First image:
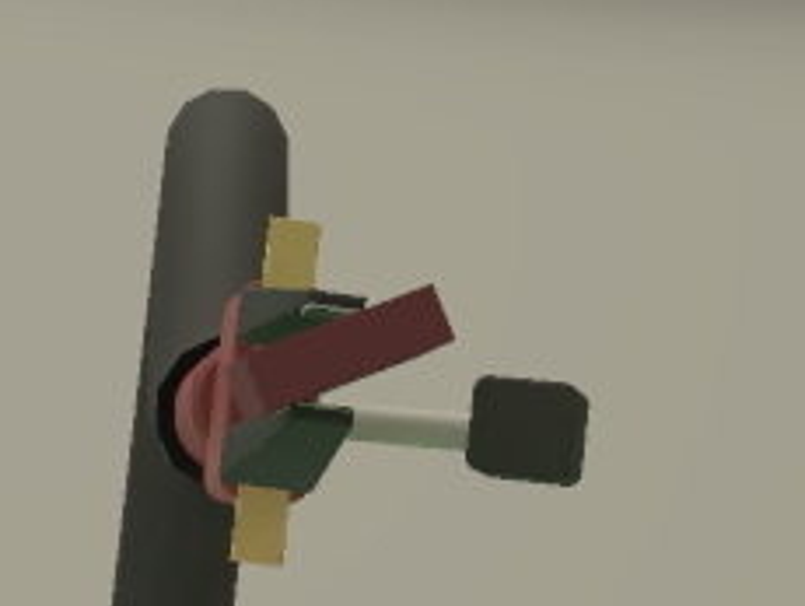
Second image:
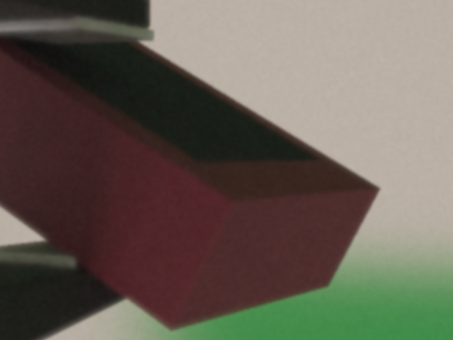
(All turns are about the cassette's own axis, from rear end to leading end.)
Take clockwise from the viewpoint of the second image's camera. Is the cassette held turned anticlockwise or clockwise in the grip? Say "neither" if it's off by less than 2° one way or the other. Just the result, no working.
clockwise
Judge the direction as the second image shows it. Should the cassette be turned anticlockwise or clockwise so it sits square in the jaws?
anticlockwise
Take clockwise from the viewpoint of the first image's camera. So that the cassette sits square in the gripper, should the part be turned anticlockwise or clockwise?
clockwise
